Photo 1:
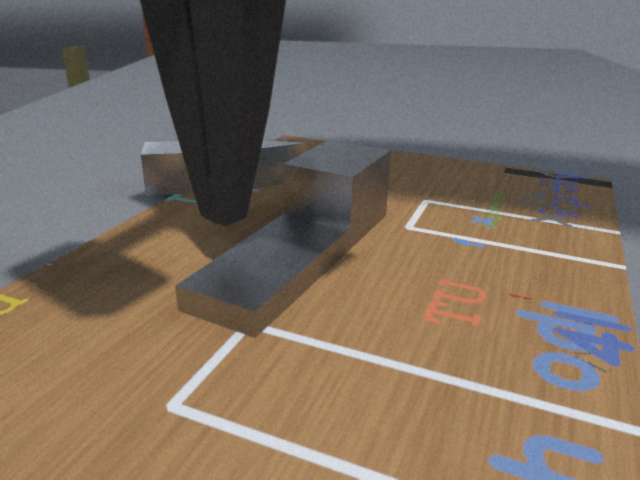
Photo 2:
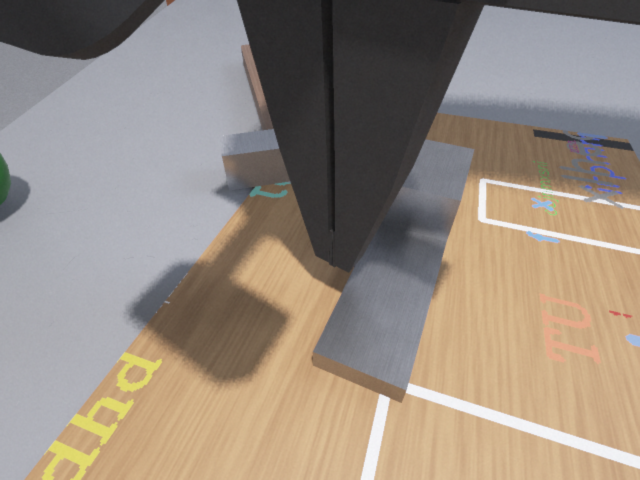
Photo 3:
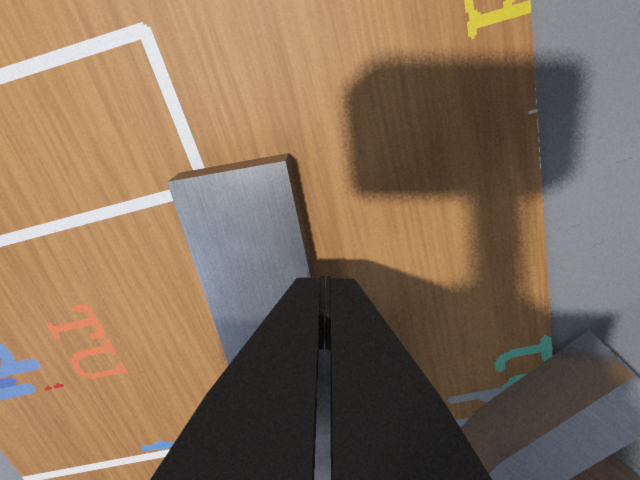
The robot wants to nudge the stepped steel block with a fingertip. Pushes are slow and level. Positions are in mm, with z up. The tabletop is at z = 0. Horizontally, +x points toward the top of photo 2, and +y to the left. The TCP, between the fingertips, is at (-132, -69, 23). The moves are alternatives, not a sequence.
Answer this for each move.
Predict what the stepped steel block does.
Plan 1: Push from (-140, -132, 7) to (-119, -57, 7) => It slides, and turns clockwise by about 50° (seen from above).
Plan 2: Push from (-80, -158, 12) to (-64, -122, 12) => It slides, and turns counterclockwise by about 25° (seen from above).
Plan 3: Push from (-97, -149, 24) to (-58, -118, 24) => It slides, and turns counterclockwise by about 30° (seen from above).
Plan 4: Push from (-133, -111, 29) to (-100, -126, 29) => It slides, and turns counterclockwise by about 5° (seen from above).
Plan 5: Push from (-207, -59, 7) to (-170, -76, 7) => It slides along with almost no turn.
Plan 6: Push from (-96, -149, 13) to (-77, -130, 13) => It slides, and turns counterclockwise by about 20° (seen from above).
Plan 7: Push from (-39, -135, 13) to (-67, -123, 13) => It slides along with almost no turn.
